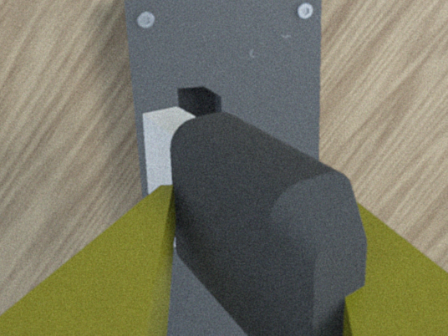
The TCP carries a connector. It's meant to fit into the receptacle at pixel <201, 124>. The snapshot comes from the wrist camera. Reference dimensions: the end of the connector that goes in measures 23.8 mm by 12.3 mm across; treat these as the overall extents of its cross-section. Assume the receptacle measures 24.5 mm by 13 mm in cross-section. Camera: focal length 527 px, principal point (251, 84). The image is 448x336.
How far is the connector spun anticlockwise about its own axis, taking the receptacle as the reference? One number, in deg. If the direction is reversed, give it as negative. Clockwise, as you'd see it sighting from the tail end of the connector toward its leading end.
-0.9

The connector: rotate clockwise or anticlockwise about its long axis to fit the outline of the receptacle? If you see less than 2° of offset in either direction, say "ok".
ok

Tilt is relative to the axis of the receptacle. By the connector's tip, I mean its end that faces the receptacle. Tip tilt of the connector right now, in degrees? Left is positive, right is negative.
+21.1°

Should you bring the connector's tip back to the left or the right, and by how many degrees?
The right, 21.1°

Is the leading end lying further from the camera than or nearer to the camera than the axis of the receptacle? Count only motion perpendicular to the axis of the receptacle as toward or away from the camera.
Nearer

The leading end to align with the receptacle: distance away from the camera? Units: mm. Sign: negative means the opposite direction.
+12.2

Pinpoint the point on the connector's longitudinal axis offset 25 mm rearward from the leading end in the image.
(234, 210)

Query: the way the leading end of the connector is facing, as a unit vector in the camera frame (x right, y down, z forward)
[-0.55, -0.23, 0.81]

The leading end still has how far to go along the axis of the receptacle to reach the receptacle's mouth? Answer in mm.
46.5 mm

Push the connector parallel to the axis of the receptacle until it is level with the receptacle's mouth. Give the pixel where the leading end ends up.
(163, 94)

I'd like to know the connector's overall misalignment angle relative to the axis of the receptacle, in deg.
21.3
